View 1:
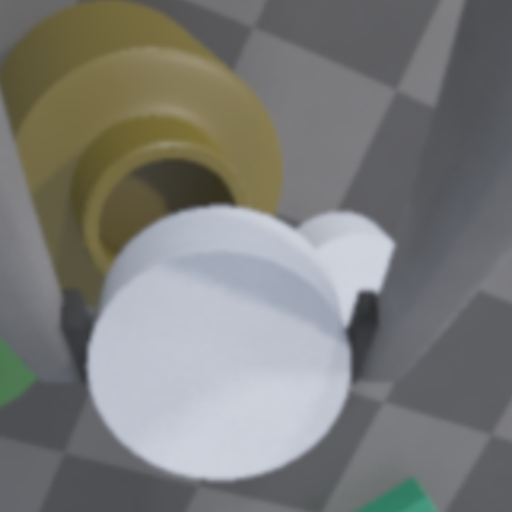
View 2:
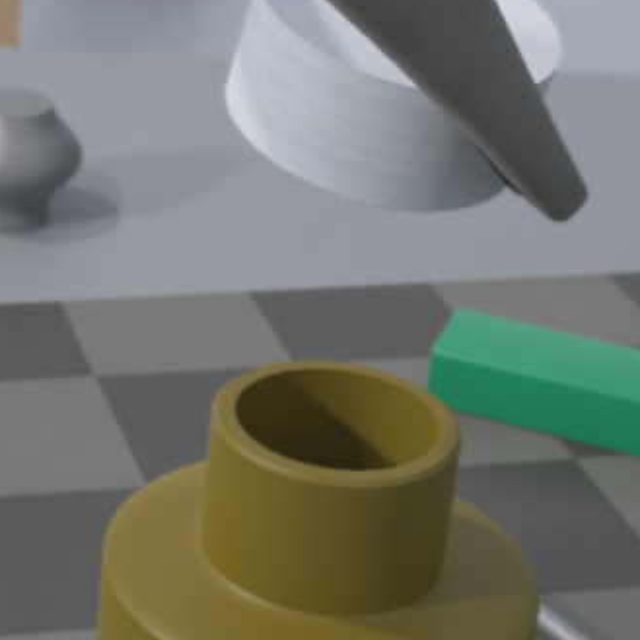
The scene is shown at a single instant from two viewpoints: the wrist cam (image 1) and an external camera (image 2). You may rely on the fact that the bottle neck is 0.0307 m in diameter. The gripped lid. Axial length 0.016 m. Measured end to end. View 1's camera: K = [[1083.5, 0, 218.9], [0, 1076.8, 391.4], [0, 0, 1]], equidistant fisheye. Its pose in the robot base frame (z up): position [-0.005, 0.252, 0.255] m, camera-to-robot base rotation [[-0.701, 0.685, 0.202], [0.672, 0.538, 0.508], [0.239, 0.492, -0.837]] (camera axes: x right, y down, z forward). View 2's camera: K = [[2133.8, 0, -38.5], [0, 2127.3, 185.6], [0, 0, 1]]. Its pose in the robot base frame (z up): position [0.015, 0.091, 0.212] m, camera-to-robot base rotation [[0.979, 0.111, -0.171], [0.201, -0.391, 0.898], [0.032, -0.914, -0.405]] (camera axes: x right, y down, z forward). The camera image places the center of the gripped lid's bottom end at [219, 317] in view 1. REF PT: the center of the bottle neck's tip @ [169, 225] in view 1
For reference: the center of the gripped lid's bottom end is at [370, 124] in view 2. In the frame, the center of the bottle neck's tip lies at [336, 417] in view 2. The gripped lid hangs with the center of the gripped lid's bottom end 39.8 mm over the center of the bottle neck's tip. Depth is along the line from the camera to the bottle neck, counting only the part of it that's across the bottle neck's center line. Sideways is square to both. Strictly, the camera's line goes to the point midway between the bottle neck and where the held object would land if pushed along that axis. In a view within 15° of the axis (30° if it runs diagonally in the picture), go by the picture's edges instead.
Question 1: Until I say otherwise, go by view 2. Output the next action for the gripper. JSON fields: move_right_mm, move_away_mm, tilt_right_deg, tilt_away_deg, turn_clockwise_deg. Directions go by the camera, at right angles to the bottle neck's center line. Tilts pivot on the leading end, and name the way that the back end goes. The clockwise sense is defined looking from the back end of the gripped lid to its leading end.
{"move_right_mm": 0.1, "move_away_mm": 1.2, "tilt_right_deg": -10, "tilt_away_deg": 9, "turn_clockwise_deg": 0}

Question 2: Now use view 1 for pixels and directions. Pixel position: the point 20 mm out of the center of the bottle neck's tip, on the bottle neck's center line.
[194, 269]

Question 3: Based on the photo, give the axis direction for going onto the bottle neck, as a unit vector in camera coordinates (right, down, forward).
[-0.24, -0.49, 0.84]

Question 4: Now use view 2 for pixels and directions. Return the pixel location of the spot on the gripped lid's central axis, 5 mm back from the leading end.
[382, 88]

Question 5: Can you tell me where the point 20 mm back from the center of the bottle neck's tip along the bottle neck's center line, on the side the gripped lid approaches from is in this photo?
[353, 273]

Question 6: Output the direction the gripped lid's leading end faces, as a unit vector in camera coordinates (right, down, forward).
[-0.17, 0.80, 0.57]

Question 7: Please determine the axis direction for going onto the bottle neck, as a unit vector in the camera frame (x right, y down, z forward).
[-0.03, 0.91, 0.40]

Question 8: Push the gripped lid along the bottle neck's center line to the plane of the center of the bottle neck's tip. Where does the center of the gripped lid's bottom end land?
[334, 422]

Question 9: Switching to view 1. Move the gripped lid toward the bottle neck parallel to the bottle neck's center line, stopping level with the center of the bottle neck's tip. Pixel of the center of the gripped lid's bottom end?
[165, 220]

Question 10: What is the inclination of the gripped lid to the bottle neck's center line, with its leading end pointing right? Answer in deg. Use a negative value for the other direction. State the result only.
12.6

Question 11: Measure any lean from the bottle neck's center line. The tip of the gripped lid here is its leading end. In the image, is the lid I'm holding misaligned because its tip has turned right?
Yes
